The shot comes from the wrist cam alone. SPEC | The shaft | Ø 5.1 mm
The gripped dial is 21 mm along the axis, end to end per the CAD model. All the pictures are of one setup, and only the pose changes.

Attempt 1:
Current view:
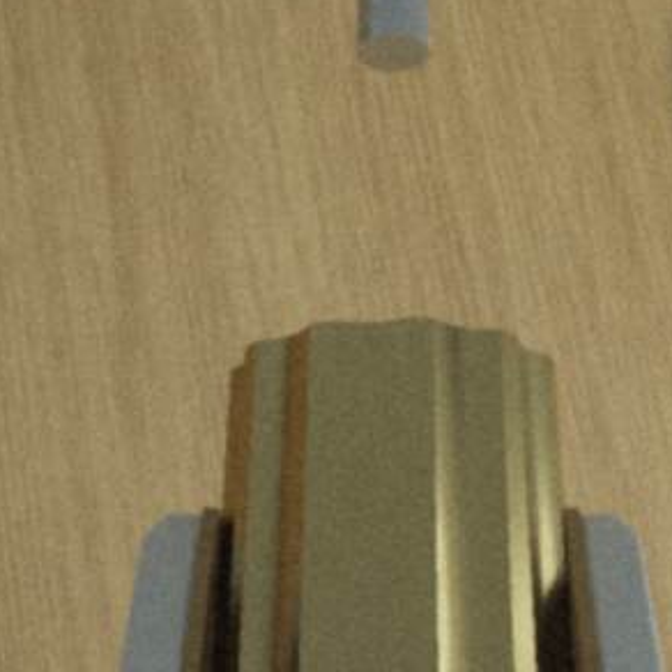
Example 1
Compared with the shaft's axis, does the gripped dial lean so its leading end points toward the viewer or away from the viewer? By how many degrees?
0°

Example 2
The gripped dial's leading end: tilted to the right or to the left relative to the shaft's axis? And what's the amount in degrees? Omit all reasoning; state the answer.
0°
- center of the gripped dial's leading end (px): (393, 374)
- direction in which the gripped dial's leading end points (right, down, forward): [0.00, -0.84, 0.54]

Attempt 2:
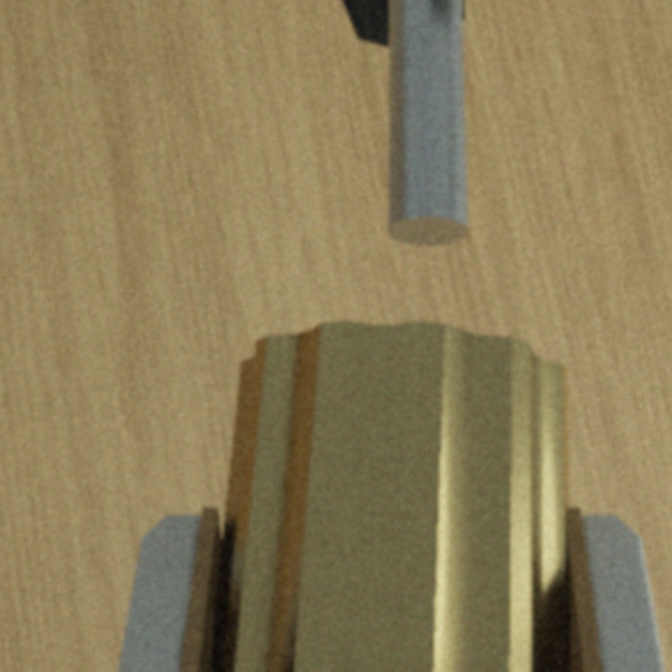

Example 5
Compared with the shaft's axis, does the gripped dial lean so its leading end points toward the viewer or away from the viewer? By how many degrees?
1° away

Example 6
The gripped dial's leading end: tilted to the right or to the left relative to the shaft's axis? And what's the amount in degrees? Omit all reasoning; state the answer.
3° right
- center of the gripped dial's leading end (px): (403, 373)
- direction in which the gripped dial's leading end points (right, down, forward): [0.05, -0.85, 0.52]

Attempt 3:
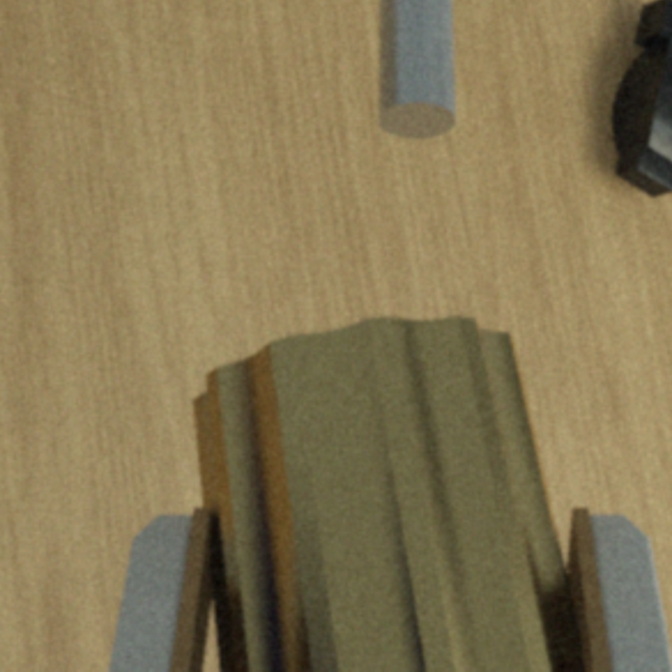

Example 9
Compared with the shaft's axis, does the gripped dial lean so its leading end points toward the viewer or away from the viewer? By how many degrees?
1° toward

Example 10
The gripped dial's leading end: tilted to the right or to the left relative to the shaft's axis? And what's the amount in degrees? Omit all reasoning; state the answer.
10° left
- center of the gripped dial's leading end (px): (355, 375)
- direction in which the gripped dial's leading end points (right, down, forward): [-0.17, -0.84, 0.52]

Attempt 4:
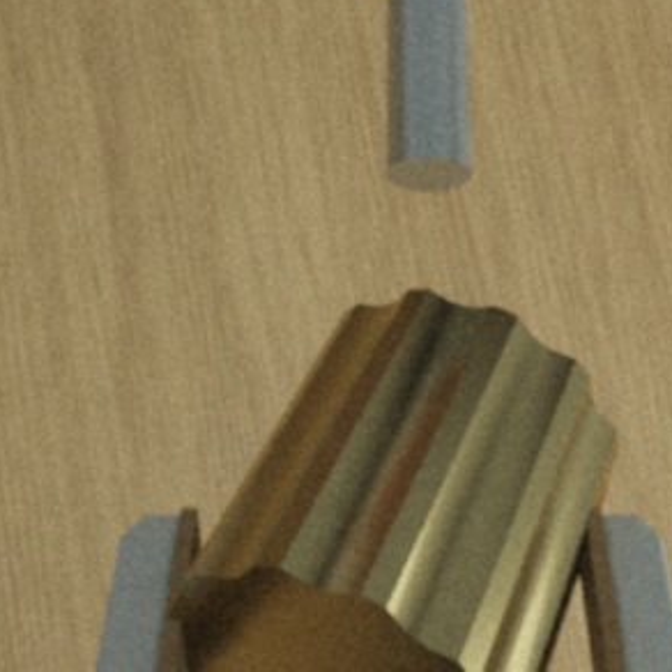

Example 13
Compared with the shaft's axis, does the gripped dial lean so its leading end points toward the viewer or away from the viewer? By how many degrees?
28° away

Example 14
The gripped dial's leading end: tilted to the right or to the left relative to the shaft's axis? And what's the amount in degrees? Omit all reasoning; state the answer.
21° right
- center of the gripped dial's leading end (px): (464, 413)
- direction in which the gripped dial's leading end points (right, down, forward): [0.37, -0.49, 0.79]

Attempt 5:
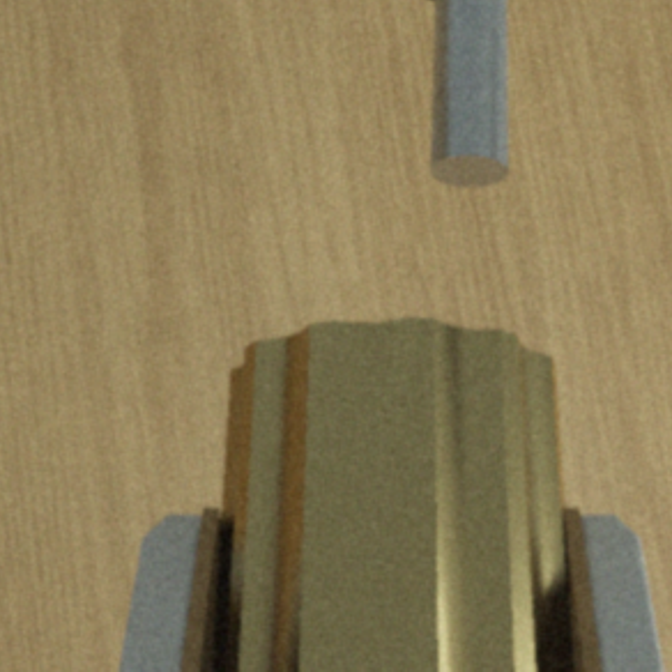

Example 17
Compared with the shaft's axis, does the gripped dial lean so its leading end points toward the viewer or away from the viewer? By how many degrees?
2° away

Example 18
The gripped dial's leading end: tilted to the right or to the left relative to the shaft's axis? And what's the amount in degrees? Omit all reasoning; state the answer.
2° left
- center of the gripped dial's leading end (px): (393, 374)
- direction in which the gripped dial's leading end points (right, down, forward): [0.00, -0.84, 0.54]

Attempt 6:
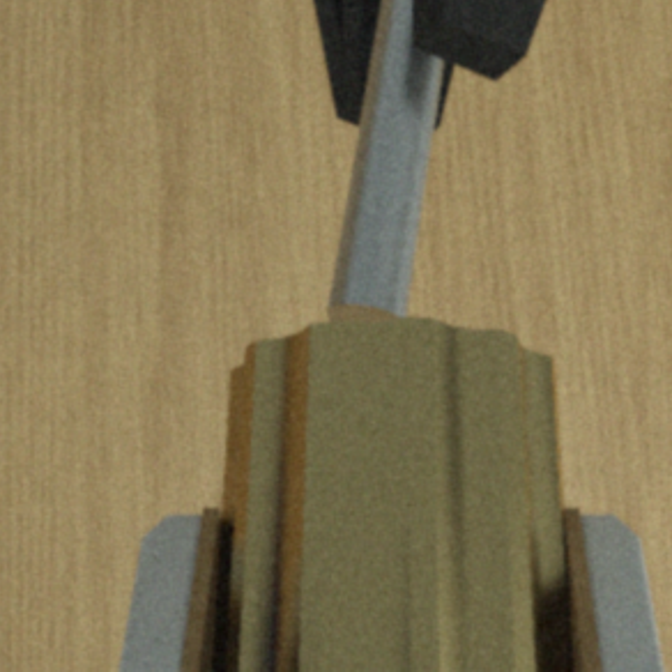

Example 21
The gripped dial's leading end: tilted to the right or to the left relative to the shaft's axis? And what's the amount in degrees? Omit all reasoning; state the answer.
8° left
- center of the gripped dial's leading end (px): (393, 374)
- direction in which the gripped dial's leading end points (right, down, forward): [0.00, -0.84, 0.54]

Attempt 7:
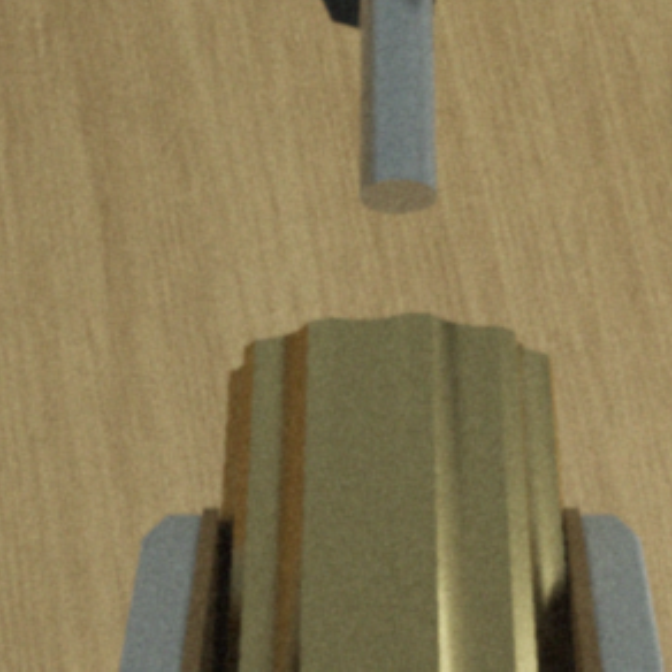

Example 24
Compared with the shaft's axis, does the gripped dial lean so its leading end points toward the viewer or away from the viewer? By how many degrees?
1° away

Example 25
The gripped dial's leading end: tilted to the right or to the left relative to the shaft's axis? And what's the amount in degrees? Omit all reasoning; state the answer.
0°
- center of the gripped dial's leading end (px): (391, 375)
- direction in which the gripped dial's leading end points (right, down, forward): [-0.01, -0.82, 0.57]

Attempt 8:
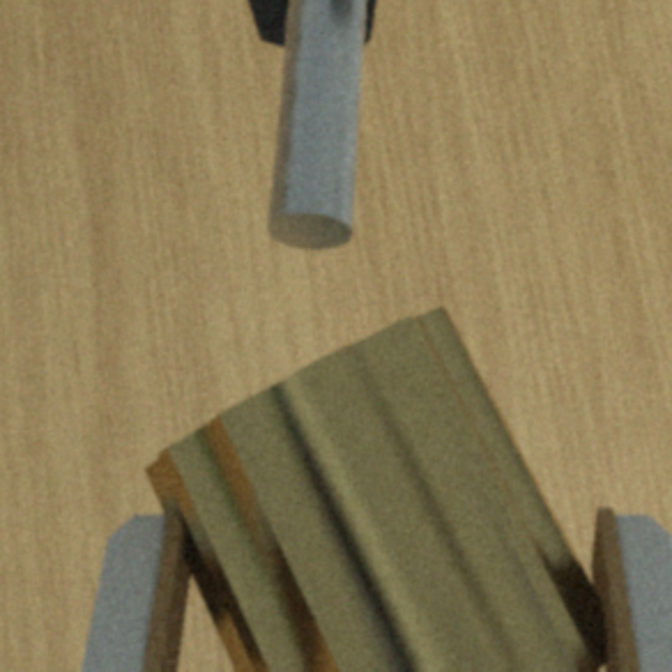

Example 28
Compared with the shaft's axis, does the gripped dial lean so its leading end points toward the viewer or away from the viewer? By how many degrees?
14° toward

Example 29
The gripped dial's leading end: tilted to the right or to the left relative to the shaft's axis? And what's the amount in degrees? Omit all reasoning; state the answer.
31° left
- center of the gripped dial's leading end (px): (298, 387)
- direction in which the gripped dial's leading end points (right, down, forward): [-0.47, -0.84, 0.28]
